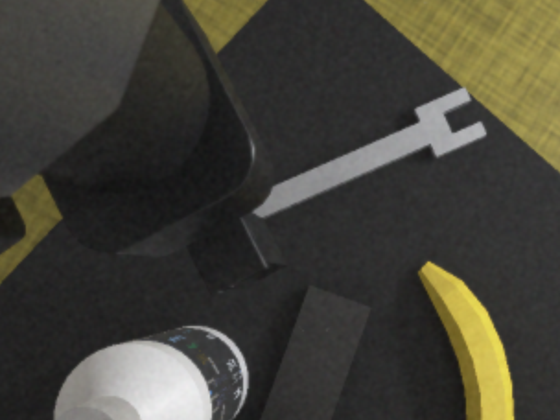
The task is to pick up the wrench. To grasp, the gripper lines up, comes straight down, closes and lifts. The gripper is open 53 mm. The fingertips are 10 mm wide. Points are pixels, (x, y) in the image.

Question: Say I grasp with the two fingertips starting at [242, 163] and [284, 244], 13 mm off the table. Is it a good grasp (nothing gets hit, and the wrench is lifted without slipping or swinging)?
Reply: No.
